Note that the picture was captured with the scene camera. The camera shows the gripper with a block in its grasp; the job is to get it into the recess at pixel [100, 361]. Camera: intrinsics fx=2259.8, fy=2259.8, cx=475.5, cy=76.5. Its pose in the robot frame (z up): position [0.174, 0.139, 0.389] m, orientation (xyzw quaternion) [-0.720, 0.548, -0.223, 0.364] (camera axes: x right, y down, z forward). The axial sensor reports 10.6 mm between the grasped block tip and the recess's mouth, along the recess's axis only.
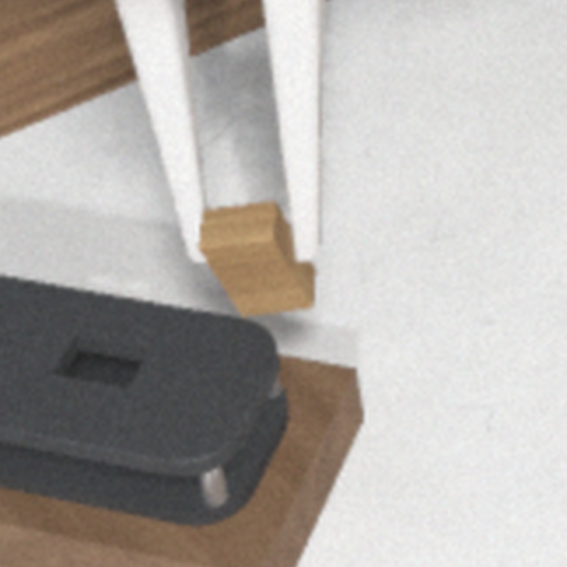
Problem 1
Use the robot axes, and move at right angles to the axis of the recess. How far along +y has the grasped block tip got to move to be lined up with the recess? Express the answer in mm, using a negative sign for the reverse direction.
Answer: 35
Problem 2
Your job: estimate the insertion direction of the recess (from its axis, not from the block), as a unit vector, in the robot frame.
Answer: [0.00, 0.00, -1.00]
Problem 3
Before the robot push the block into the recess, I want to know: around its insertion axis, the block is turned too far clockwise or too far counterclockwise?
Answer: Too far counterclockwise
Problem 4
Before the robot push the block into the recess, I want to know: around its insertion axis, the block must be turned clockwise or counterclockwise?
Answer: Clockwise
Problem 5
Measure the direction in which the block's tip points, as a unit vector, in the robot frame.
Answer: [0.27, -0.09, -0.96]
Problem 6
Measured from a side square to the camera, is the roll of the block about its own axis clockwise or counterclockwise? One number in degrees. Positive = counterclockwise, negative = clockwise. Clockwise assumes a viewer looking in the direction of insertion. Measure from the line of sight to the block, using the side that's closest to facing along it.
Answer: -30
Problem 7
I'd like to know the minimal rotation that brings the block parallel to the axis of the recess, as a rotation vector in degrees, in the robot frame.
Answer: [5, 16, 0]
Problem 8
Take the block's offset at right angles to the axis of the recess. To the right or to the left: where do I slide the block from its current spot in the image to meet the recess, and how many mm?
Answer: To the left, 39 mm
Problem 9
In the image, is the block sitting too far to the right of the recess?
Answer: Yes
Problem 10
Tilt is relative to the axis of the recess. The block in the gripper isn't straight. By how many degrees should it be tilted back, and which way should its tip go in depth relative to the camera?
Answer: 11°, tip toward the camera
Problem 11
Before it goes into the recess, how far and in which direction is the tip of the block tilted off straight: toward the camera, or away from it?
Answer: 11° away from the camera
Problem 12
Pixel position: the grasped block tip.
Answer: [279, 293]
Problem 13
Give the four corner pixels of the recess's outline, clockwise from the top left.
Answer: [74, 335], [149, 349], [127, 388], [51, 373]
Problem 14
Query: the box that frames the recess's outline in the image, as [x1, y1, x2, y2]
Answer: [51, 335, 149, 388]
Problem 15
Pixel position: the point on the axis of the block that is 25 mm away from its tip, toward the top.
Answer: [240, 230]
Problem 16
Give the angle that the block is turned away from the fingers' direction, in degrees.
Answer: 29°
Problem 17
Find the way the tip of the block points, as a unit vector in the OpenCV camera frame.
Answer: [0.24, 0.58, 0.78]
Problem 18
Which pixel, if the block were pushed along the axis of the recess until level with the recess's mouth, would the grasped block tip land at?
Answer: [286, 329]
